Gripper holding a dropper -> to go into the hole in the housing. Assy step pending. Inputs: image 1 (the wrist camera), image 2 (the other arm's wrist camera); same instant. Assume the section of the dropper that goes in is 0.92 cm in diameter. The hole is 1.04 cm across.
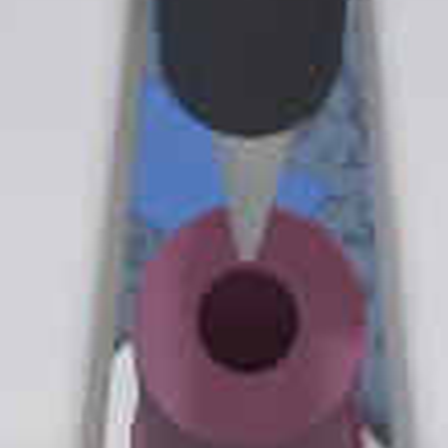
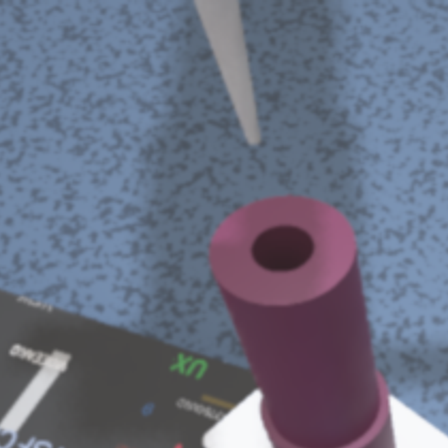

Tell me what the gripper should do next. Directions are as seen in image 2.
It's lined up and straight, so guide it straight in.
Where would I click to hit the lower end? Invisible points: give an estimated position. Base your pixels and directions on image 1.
(247, 250)
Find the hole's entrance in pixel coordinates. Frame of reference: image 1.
(247, 320)
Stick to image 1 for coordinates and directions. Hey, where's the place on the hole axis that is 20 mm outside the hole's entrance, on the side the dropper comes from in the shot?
(248, 253)
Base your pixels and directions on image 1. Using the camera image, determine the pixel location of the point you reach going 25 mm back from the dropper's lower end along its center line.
(248, 150)
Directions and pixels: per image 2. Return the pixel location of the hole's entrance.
(282, 248)
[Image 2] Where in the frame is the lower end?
(254, 140)
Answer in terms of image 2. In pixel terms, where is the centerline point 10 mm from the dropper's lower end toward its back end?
(236, 74)
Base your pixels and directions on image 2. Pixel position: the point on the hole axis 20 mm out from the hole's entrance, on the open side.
(255, 145)
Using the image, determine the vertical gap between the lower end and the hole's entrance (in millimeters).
21
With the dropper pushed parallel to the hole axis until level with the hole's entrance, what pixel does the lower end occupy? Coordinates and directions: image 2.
(283, 248)
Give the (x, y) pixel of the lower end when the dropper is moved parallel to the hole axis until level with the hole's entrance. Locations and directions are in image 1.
(246, 320)
